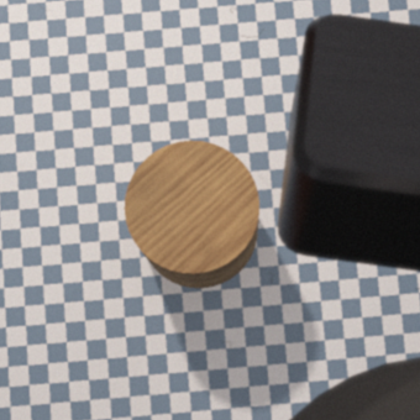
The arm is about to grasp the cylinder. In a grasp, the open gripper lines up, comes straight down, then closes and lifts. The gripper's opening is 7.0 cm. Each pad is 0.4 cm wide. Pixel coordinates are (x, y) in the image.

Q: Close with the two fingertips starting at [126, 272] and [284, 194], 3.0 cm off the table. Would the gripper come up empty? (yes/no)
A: no
